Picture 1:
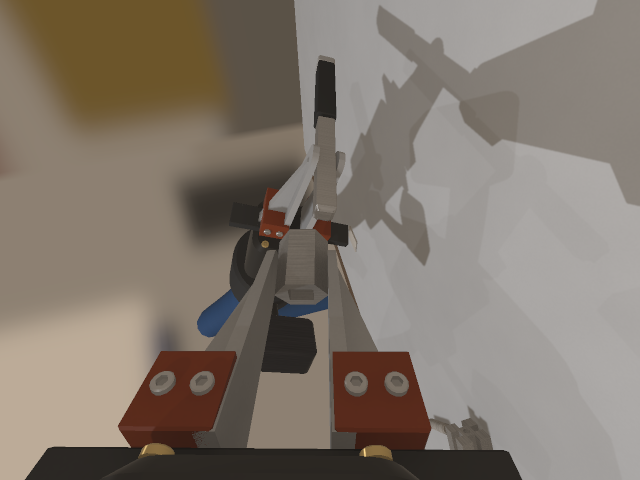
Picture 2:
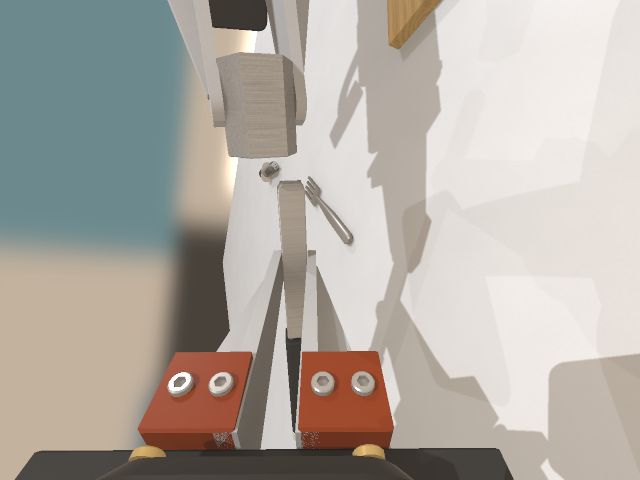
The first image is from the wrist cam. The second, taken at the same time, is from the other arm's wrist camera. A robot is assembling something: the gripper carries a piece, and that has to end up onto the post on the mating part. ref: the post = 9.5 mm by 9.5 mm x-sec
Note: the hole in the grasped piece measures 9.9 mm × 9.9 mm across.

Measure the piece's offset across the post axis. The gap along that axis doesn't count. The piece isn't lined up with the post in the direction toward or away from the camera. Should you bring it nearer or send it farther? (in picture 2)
Farther
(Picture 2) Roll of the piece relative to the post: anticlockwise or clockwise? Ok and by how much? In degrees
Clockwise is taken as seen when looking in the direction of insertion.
13 deg anticlockwise
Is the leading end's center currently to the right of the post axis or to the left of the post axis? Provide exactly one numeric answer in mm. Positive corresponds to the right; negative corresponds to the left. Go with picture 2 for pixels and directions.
-8
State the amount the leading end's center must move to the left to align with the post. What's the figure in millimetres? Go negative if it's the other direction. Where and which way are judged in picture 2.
-8
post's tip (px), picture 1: [324, 215]
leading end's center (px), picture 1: [303, 241]
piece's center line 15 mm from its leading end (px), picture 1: [302, 271]
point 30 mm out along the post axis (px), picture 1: [324, 276]
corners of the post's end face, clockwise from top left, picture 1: [317, 209], [335, 211], [330, 222], [314, 219]
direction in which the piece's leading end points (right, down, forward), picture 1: [0.01, -0.82, 0.57]
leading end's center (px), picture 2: [264, 154]
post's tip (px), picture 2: [290, 182]
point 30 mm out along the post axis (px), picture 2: [285, 86]
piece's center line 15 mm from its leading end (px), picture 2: [259, 101]
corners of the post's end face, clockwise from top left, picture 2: [279, 180], [300, 179], [302, 184], [279, 185]
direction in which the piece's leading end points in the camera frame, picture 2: [0.02, 0.93, 0.38]
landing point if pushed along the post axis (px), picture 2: [266, 187]
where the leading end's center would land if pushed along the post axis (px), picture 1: [304, 222]
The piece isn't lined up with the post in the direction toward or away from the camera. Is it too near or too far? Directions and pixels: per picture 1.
Too far
